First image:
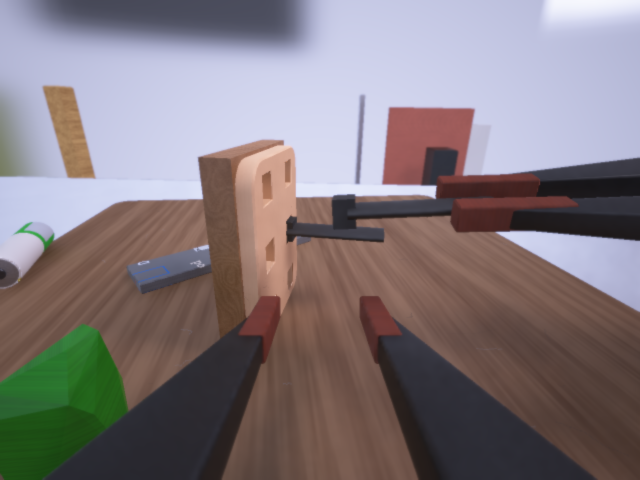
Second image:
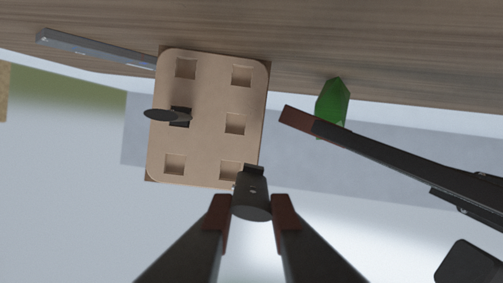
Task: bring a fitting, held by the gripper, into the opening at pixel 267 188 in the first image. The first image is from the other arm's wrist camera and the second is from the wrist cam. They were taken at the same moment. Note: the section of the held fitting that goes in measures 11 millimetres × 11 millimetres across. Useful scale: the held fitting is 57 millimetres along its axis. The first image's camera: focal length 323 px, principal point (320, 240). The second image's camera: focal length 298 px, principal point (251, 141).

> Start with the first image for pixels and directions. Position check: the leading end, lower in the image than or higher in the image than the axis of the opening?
Lower

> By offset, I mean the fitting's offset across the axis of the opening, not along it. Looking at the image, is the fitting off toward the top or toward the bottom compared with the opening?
It's off toward the bottom of the image.
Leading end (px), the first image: (333, 211)
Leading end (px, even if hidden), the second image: (251, 173)
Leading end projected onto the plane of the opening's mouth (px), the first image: (259, 207)
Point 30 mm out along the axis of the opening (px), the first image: (339, 192)
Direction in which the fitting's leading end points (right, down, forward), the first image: [-0.99, 0.03, 0.11]

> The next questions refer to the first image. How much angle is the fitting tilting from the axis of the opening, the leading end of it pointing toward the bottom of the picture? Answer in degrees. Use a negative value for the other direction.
+6

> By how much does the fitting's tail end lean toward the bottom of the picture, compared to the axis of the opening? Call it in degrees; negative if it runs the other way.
-6
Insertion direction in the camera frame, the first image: [-0.99, -0.07, 0.14]
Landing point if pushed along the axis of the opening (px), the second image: (248, 165)
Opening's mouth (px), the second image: (229, 170)

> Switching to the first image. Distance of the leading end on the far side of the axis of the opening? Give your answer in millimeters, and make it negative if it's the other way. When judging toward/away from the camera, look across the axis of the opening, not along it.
-10.2
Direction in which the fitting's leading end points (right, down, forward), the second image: [0.01, -0.15, 0.99]
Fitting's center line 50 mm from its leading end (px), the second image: (251, 207)
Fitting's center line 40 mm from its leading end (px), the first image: (443, 207)
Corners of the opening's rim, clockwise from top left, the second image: (221, 160), (240, 162), (238, 181), (218, 179)

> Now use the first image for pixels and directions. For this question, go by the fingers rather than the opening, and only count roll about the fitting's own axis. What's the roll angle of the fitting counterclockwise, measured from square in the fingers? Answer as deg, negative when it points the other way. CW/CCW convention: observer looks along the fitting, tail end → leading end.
-12

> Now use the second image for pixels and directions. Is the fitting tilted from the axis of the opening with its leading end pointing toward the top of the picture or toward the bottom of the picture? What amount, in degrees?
Up, 5 degrees

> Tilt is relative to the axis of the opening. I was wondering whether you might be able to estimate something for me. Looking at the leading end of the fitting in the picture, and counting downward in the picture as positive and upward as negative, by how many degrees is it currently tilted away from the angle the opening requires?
-5°
